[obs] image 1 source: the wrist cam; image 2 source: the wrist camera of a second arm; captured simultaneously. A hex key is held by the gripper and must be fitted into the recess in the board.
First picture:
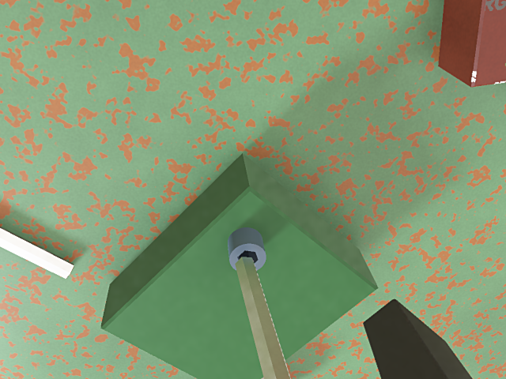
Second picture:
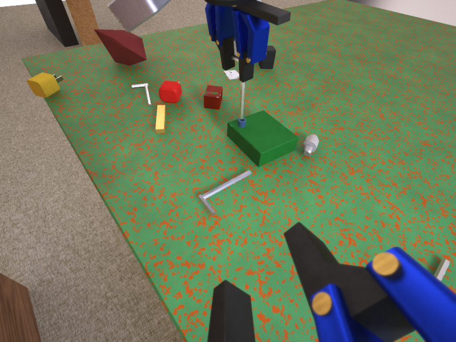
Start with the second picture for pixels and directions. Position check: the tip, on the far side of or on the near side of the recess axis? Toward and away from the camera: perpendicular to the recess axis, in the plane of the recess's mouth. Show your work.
The second picture: tip at (241, 118), recess at (242, 119)
The first picture: tip at (244, 264), recess at (247, 258)
Let g be the gap along the axis, d the offset away from the second picture's camera, and s the offset to the right in the second picture
s ≈ -0.8 mm
In the second picture it looks 2.0 mm out along the axis: 0.83 g + 0.56 d = 2.0
In the first picture it looks -1.0 mm across the axis (right is positive): 1.0 d = -1.0
Solving: g = 3.1 mm, d = -1.0 mm
Answer: near side
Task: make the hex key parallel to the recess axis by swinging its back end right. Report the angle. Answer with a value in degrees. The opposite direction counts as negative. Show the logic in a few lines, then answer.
Tip at (241, 118)
30 mm back along its center line: (242, 94)
If it were straight, that would be at (243, 95)
The difference has a component of 1.3 px left
At about 0.89 px/mm, that's 1.3 / 0.89 = 1.5 mm
Its back end leans asin(1.5 / 30) = 3° that way, so its tip points right
Answer: 3
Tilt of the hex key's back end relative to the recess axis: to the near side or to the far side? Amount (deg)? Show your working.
If it were straight, the hex key would be seen about 56° from end-on
It's seen about 60° from end-on
Its back end leans 60 - 56 = 4° to the far side, so its tip points to the near side
Answer: far side, 4 degrees
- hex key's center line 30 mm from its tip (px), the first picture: (267, 344)
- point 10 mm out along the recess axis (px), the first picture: (251, 282)
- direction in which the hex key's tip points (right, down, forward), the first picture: [-0.18, -0.44, 0.88]
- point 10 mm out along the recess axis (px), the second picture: (242, 112)
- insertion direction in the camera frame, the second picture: [-0.04, 0.68, 0.73]
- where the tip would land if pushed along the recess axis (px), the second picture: (241, 120)
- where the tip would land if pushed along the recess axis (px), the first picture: (243, 257)
